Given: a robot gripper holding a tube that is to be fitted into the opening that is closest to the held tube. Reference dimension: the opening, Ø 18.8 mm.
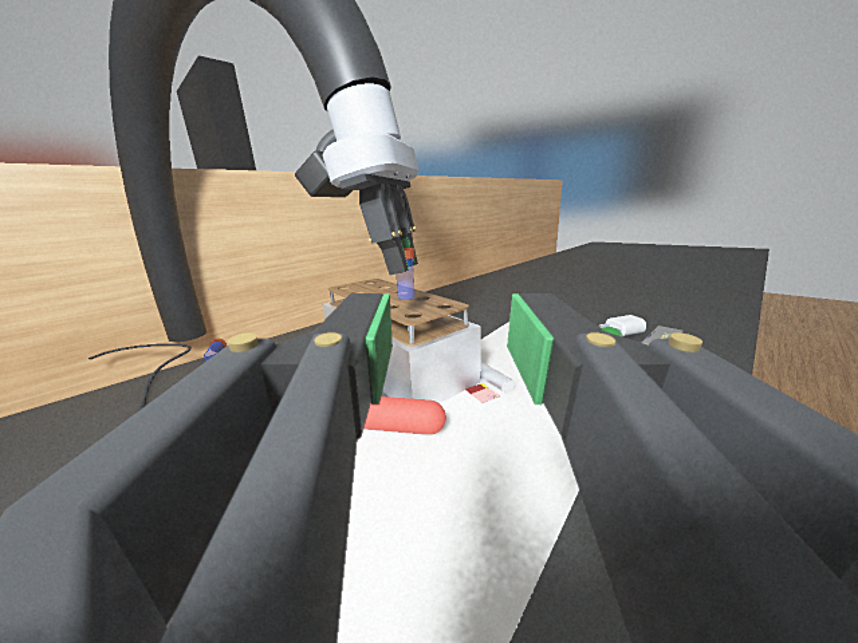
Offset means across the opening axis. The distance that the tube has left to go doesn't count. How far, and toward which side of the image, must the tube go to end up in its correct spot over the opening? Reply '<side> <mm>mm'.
right 5.7mm
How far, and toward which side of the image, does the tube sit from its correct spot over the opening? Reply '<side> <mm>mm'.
left 5.7mm
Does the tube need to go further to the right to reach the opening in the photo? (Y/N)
Y
